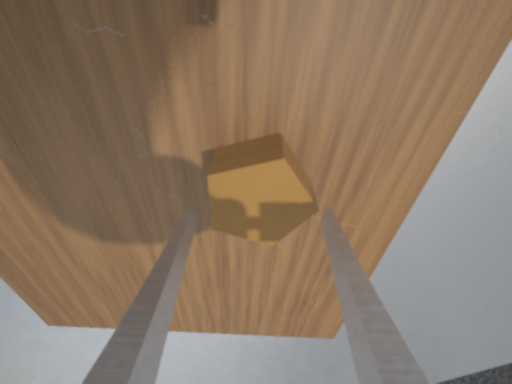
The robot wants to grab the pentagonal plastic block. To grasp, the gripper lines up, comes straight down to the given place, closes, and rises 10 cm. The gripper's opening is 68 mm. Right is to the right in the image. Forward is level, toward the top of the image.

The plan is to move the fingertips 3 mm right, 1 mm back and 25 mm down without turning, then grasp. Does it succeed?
Yes.

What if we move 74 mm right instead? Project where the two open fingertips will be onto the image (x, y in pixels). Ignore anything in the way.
(333, 217) and (464, 217)

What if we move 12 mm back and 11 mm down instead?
(201, 217) and (315, 218)

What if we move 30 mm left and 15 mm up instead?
(127, 236) and (266, 236)

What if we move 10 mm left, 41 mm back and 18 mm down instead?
(194, 241) and (293, 241)

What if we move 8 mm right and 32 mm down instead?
(217, 181) and (325, 180)

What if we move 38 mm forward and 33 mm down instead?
(197, 122) and (322, 121)
